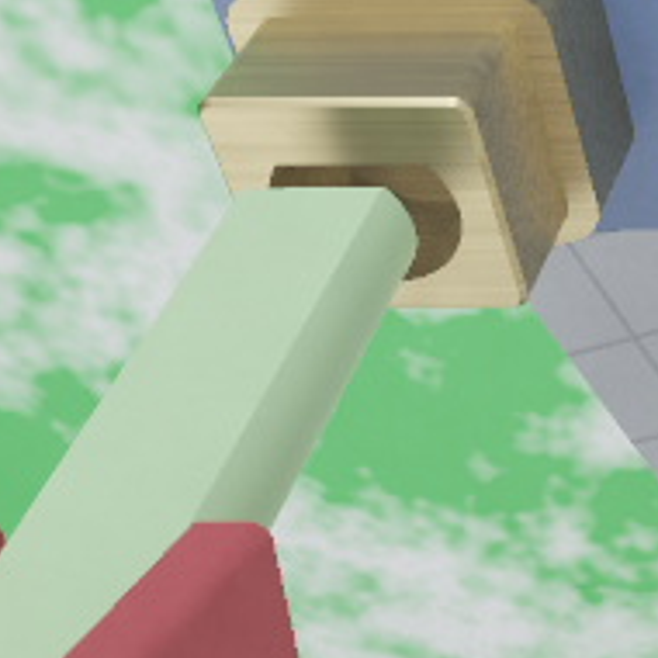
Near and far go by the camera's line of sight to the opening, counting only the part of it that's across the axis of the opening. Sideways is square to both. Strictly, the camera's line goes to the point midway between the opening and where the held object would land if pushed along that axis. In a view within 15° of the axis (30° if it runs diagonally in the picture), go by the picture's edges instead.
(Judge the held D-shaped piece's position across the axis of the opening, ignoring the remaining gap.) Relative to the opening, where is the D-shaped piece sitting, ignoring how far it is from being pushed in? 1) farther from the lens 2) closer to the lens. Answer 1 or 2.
2
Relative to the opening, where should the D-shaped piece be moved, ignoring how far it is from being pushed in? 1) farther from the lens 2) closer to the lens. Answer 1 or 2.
1
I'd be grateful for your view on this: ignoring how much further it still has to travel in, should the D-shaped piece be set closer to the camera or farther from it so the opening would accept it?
farther
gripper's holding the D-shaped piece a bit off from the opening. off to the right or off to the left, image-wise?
to the left
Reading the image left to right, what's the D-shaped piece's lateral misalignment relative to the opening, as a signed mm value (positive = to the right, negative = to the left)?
-1.4 mm
